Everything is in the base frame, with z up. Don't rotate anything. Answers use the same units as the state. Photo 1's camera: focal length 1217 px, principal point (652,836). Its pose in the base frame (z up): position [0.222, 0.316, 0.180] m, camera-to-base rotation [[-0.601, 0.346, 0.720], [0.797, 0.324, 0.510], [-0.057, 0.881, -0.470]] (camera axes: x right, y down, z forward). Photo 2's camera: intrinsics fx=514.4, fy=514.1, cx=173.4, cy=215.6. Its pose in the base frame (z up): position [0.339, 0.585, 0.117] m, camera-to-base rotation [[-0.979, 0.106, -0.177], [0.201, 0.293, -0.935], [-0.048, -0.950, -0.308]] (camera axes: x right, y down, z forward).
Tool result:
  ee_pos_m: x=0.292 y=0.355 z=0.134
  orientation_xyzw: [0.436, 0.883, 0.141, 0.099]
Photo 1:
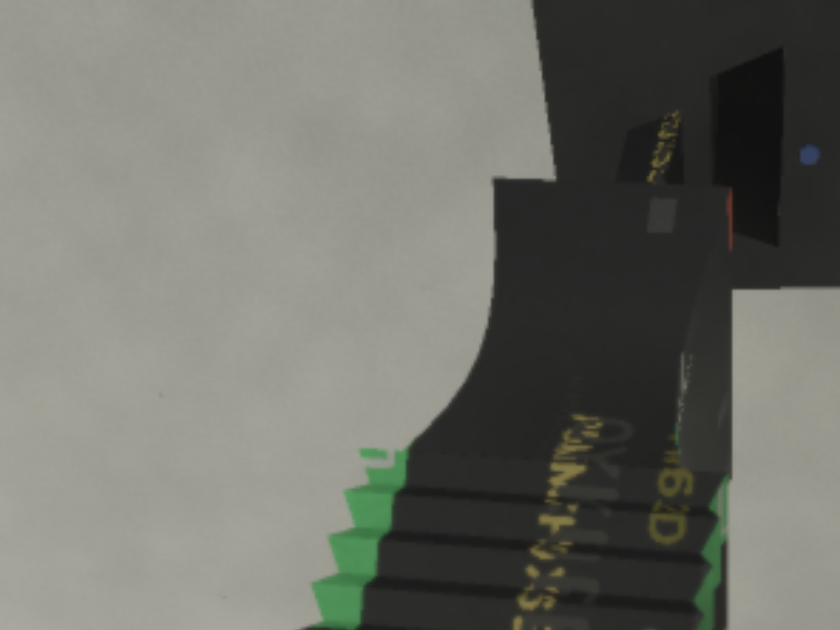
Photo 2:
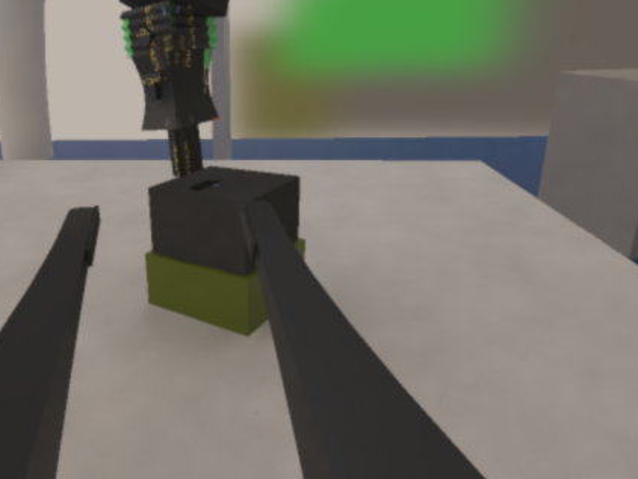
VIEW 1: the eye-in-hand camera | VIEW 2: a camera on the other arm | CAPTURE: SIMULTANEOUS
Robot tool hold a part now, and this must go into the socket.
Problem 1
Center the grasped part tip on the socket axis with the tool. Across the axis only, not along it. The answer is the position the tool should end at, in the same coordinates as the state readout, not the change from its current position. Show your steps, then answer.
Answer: Now at x=0.292 y=0.355 z=0.134
Move by x=-0.006 y=0.006 z=0.000
x: 0.292 - 0.006 = 0.286
y: 0.355 + 0.006 = 0.361
z: 0.134 + 0.000 = 0.134
So: x=0.286 y=0.361 z=0.134
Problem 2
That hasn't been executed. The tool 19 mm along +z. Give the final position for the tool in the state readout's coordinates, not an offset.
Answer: x=0.292 y=0.355 z=0.153
